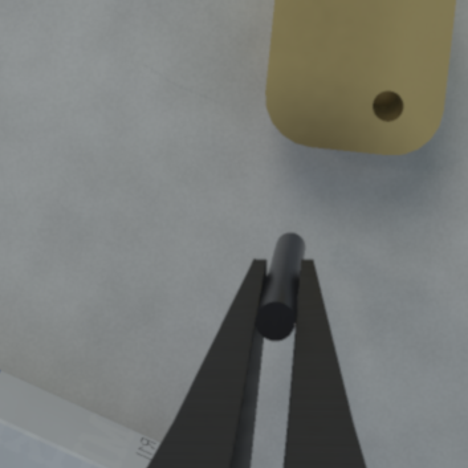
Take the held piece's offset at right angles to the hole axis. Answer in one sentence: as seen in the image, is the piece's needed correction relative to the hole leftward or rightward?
Its needed correction is rightward.
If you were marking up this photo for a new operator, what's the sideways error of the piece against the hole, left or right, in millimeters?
Left, 22 mm
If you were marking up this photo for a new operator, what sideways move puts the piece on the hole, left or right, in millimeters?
Right, 22 mm
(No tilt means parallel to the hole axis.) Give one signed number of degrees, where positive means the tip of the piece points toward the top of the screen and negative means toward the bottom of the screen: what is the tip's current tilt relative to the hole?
-4
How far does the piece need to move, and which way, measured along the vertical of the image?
32 mm toward the top
